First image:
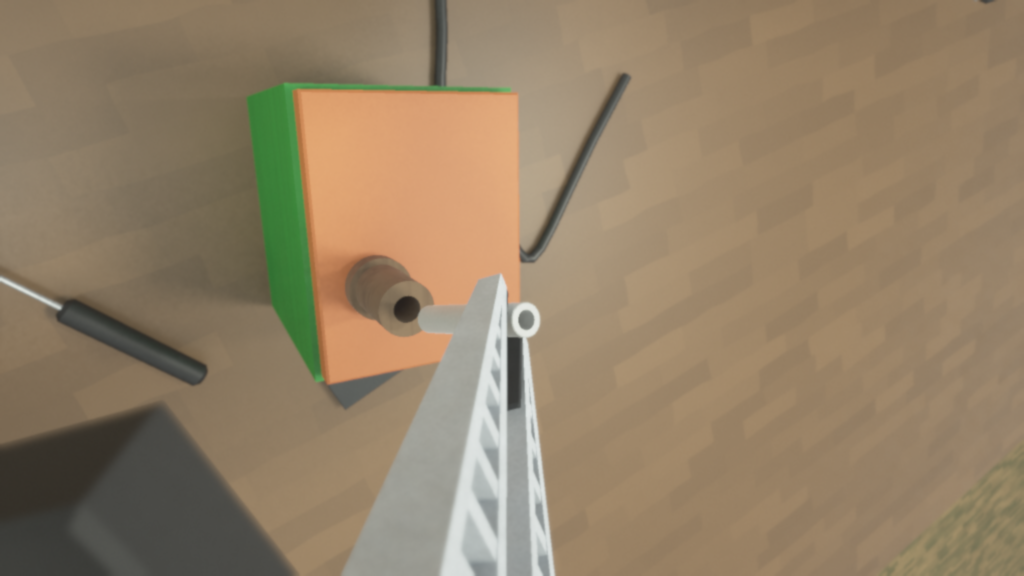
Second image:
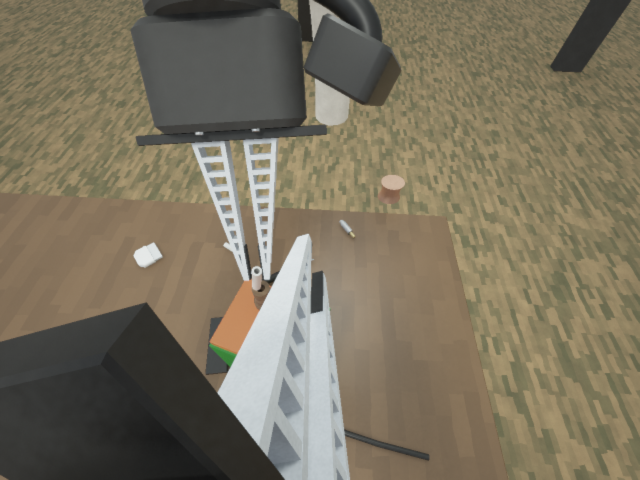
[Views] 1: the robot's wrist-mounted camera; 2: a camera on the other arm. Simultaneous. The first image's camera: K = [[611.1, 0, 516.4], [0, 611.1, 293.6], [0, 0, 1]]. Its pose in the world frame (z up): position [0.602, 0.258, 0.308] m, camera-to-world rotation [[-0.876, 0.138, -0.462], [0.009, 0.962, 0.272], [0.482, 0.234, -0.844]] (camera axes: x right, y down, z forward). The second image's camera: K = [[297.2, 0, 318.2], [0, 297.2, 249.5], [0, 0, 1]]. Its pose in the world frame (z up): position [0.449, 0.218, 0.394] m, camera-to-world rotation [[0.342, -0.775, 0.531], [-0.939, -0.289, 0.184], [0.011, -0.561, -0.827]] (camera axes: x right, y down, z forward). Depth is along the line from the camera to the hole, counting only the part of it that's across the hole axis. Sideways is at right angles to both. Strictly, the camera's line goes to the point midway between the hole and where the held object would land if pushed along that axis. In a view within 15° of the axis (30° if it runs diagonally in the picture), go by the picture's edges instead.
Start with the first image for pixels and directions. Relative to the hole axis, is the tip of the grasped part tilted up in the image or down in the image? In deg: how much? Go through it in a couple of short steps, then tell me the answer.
Tip at [430, 319]
30 mm back along its center line: [488, 319]
If it were straight, that would be at [476, 353]
The difference has a component of 29.5 px up in the image
At about 3.99 px/mm, that's 29.5 / 3.99 = 7.4 mm
Its back end leans asin(7.4 / 30) = 14° that way, so its tip points down in the image
Final answer: down, 14°
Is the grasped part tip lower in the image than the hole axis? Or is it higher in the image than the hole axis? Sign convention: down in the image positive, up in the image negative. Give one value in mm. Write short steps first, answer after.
Tip at [430, 319], hole at [407, 309]
Gap along the axis ≈ 9.8 mm
Pushed straight in, it lands at [418, 310]
Its miss has a component of 2.4 px down in the image
Scale that way ≈ 3.31 px/mm
Offset = 2.4 / 3.31 = 0.7 mm
Final answer: +0.7
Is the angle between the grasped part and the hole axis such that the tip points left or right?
left
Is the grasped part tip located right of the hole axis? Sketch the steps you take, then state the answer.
Tip at [430, 319], hole at [407, 309]
Gap along the axis ≈ 9.8 mm
Pushed straight in, it lands at [418, 310]
Its miss has a component of 11.1 px right
Scale that way ≈ 3.33 px/mm
Offset = 11.1 / 3.33 = 3.3 mm
Final answer: yes
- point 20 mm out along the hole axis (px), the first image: [432, 328]
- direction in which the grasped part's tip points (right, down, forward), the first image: [-0.58, 0.03, 0.82]
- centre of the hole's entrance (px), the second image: [260, 288]
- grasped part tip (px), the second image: [256, 286]
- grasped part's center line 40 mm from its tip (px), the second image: [256, 273]
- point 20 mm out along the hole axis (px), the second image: [257, 277]
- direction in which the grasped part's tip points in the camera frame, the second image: [-0.19, 0.36, 0.91]
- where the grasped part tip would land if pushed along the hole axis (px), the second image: [258, 291]
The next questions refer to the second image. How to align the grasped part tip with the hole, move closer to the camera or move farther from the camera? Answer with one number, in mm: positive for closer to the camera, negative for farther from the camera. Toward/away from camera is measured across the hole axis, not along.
-1.9
